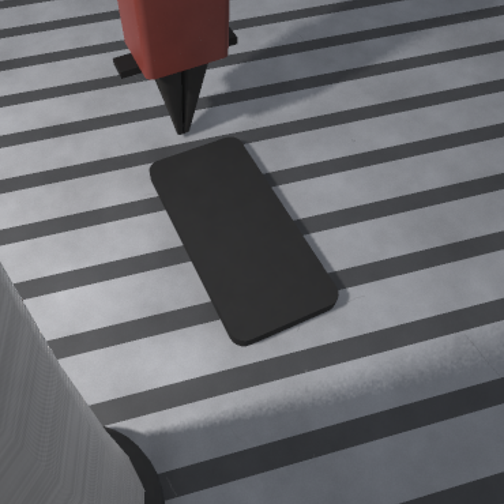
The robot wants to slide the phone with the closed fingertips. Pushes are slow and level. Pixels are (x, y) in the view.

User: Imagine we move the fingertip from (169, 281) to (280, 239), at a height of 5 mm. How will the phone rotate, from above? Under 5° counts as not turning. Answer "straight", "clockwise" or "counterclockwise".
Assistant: counterclockwise
